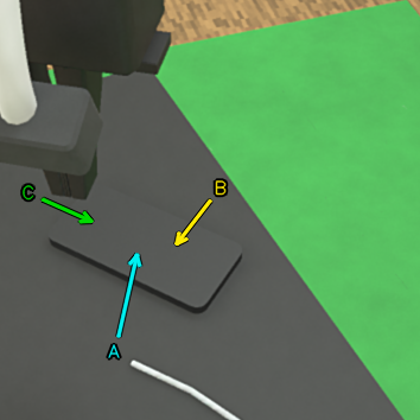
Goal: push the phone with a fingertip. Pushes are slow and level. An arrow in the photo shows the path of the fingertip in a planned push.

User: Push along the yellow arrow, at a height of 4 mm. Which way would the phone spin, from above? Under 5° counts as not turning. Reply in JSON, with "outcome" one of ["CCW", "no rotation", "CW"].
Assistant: {"outcome": "CW"}
